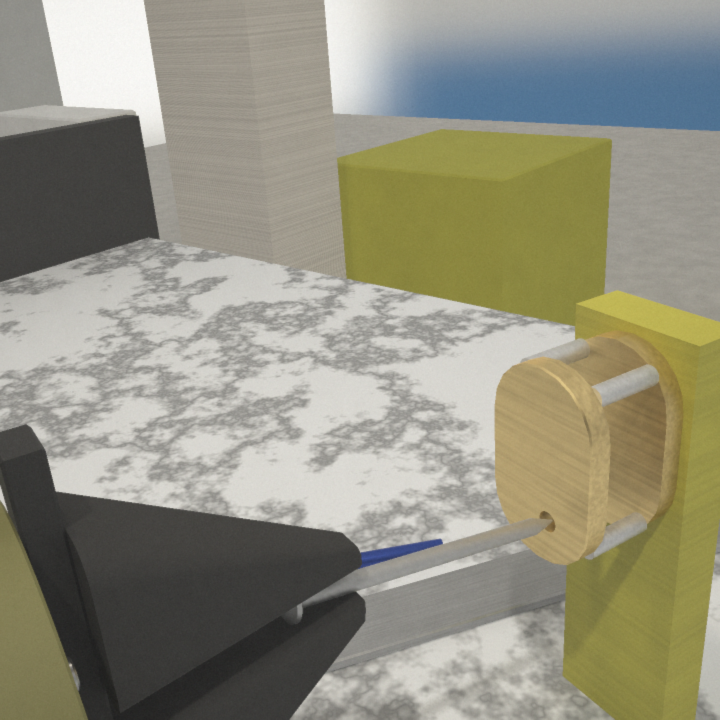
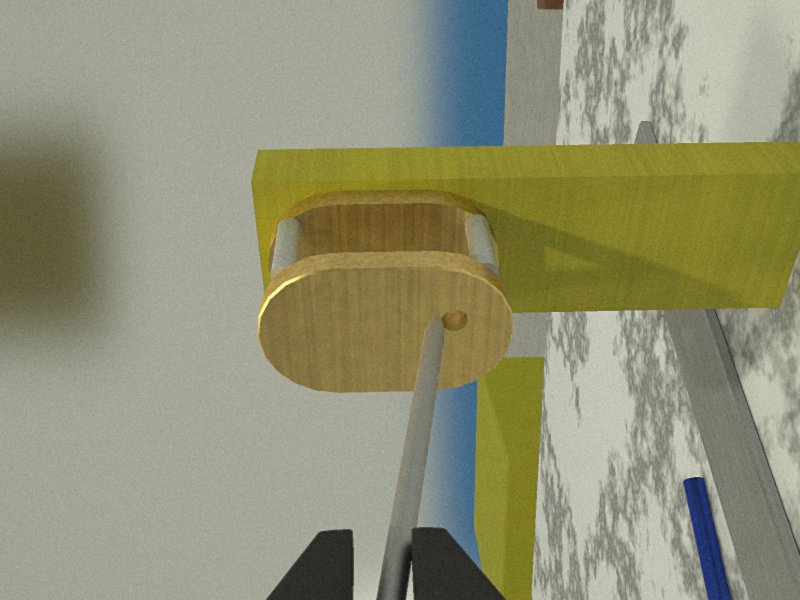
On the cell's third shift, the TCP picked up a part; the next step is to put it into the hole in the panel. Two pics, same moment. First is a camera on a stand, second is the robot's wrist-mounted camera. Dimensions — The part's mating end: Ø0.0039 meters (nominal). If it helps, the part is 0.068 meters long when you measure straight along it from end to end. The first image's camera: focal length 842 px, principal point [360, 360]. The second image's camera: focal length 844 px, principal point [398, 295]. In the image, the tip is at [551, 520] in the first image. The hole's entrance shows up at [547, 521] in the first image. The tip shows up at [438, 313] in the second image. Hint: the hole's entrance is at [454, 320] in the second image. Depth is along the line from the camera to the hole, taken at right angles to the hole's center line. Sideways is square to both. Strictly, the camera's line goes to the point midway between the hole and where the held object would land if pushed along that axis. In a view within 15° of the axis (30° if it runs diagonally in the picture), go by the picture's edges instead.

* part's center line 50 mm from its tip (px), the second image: [403, 526]
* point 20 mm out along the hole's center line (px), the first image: [481, 553]
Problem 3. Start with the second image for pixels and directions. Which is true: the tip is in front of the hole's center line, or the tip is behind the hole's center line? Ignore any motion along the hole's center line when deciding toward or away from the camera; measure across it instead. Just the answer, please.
in front
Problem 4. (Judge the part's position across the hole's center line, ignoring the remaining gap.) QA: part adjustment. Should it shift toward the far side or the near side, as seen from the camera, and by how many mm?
Far side, 4.5 mm
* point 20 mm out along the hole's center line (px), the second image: [464, 391]
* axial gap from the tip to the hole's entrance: 2.7 mm
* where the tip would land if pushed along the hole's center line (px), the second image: [437, 304]
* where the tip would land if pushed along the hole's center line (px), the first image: [560, 516]
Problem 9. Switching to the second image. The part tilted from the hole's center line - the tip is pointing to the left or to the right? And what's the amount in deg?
right, 9°
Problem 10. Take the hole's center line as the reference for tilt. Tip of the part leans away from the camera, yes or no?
Yes
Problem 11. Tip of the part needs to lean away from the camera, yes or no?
No
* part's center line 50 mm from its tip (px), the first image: [368, 576]
